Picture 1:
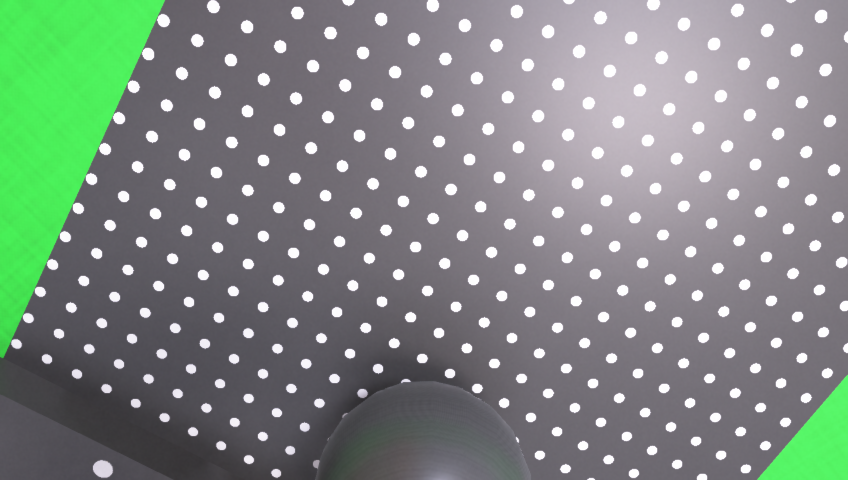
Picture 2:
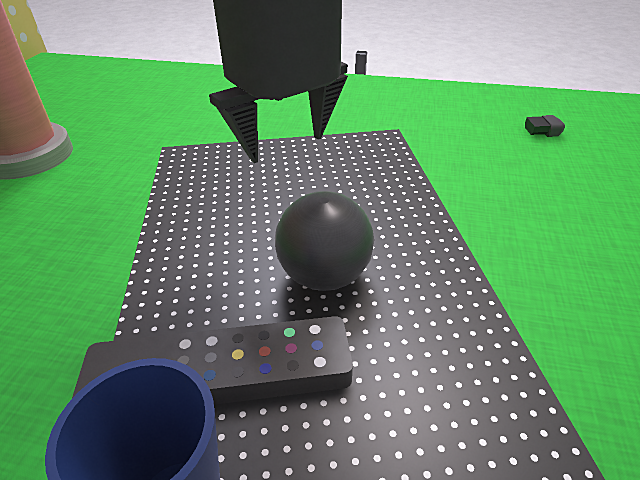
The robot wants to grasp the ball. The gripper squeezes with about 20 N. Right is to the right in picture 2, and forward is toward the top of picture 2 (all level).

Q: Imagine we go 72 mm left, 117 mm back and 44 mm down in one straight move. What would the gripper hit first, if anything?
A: Nothing
